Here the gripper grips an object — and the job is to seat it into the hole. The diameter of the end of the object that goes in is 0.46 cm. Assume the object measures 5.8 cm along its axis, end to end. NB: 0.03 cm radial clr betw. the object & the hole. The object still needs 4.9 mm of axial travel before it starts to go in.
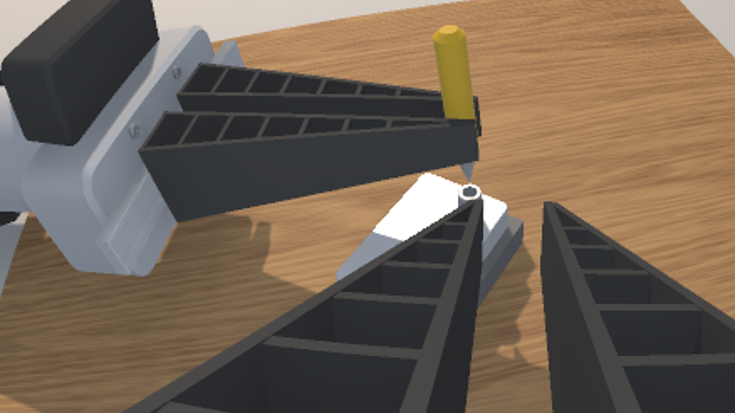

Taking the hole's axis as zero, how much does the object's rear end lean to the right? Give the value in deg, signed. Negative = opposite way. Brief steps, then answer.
Bottom at (469, 180)
50 mm back along its center line: (451, 54)
If it were straight, that would be at (463, 55)
The difference has a component of 11.8 px to the left
At about 3.49 px/mm, that's 11.8 / 3.49 = 3.4 mm
Its rear end leans asin(3.4 / 50) = 4° that way, so its bottom points to the right
Final answer: -4
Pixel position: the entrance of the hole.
(469, 192)
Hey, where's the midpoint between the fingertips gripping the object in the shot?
(478, 128)
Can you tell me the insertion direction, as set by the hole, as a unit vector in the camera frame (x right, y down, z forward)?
[0.00, 0.74, 0.67]
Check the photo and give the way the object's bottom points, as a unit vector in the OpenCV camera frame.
[0.07, 0.75, 0.66]
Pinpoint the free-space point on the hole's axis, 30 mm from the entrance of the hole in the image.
(466, 124)
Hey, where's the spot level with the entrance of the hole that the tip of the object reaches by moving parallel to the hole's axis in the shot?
(469, 190)
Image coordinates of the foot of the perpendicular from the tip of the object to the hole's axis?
(469, 181)
